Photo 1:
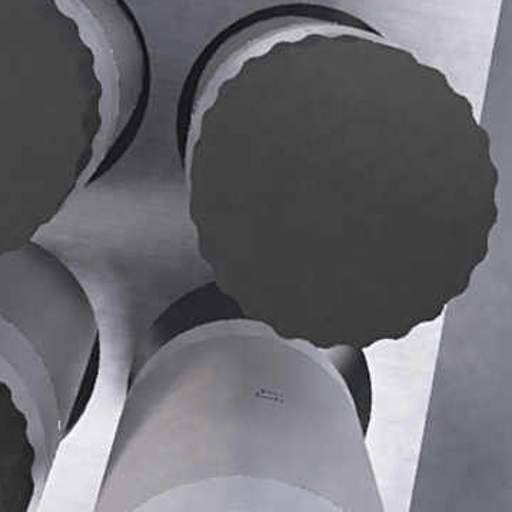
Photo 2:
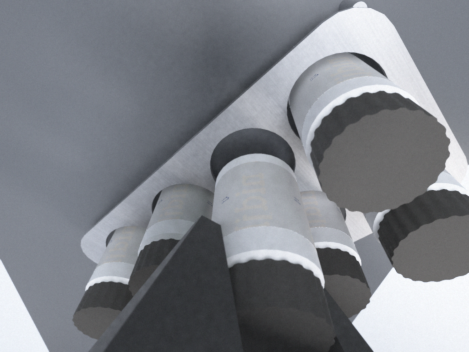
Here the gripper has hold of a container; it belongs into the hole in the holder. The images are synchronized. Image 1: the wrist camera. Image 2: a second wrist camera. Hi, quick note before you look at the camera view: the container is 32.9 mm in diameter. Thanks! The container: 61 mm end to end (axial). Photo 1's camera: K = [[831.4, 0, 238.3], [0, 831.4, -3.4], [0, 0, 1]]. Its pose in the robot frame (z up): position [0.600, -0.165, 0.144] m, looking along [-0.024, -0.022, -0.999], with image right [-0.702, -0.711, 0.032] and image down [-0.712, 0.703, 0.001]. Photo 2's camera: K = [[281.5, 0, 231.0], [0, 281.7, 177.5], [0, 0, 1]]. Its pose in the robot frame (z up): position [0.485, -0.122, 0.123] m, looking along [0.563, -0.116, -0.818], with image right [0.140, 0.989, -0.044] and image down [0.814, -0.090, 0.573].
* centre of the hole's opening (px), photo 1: (249, 399)
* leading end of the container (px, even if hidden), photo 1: (238, 432)
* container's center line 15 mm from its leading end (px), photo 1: (238, 497)
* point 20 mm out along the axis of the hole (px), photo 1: (256, 474)
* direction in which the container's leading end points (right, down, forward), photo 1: [0.00, 0.00, 1.00]
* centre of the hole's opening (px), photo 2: (252, 167)
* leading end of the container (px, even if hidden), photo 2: (255, 185)
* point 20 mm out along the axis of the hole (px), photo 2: (253, 195)
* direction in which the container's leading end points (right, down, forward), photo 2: [0.02, -0.59, 0.81]
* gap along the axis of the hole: 11.0 mm
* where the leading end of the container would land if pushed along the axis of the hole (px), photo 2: (254, 170)
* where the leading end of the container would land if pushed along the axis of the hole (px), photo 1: (236, 394)

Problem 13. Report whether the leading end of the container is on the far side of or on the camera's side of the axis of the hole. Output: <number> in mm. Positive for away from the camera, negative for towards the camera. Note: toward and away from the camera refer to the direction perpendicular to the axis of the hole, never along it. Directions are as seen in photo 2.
+1.9

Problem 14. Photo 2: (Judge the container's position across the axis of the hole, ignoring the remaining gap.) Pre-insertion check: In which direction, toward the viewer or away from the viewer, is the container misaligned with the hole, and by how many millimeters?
Away from the viewer, 1.9 mm

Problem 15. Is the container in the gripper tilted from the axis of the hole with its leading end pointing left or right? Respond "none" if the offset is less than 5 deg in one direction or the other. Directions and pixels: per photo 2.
none

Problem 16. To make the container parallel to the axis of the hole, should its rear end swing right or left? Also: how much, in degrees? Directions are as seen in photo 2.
left, 1.3 deg

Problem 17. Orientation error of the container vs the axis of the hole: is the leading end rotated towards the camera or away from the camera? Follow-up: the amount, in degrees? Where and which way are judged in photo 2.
towards, 1.3 deg

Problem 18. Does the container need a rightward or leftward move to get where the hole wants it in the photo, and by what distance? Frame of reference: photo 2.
Leftward, 1.0 mm

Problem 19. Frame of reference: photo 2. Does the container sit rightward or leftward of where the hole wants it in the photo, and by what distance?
Rightward, 1.0 mm
